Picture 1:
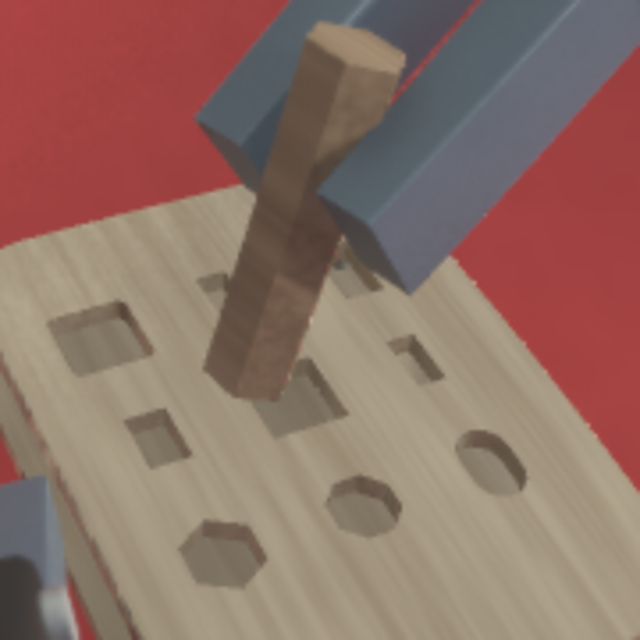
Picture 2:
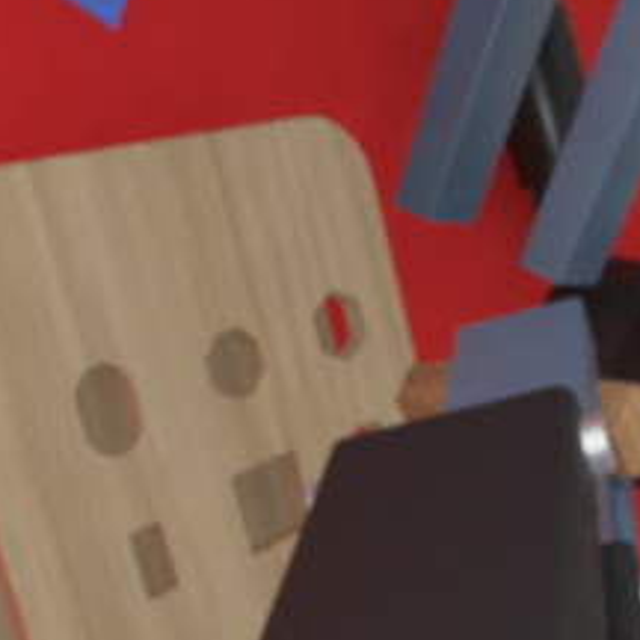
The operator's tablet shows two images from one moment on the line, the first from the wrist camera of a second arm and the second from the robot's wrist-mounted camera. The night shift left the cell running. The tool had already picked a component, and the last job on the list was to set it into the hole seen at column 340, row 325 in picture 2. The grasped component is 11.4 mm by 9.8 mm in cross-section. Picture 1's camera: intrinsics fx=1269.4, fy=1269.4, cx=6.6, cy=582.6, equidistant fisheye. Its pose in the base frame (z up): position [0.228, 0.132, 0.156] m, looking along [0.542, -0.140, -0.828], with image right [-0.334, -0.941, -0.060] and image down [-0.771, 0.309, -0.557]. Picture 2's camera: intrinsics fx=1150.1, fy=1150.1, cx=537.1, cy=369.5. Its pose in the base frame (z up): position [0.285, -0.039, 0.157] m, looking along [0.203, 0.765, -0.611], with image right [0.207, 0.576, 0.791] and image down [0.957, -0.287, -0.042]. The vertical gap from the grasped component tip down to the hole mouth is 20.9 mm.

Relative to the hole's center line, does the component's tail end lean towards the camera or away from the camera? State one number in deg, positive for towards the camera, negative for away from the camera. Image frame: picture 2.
+12.4
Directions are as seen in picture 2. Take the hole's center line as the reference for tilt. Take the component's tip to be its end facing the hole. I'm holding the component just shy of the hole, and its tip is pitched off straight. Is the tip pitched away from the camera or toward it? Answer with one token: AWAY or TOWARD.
AWAY
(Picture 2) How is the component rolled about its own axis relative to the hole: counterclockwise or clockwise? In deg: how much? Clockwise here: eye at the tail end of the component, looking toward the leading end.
Counterclockwise, 15.2°
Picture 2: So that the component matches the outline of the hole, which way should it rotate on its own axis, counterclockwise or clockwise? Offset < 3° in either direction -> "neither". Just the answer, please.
Clockwise
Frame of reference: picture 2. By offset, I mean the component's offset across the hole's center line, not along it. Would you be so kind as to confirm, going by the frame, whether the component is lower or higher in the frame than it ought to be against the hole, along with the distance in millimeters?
Lower, 11.4 mm
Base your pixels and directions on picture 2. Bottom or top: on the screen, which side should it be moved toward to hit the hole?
top
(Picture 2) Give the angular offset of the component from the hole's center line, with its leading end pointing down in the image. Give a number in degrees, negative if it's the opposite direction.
-5.8
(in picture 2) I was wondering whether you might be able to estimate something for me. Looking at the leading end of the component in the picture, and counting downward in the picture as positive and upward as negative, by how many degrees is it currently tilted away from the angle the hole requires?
-5.8°
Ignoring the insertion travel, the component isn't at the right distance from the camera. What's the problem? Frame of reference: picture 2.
It's too close to the camera.
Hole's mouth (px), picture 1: [223, 553]
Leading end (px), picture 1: [246, 374]
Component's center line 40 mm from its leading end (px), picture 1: [345, 83]
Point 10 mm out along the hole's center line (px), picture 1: [229, 506]
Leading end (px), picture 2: [427, 396]
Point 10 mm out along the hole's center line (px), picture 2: [386, 321]
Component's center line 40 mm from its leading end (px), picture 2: [624, 427]
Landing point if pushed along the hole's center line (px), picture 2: [327, 400]
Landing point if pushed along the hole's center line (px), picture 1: [232, 481]
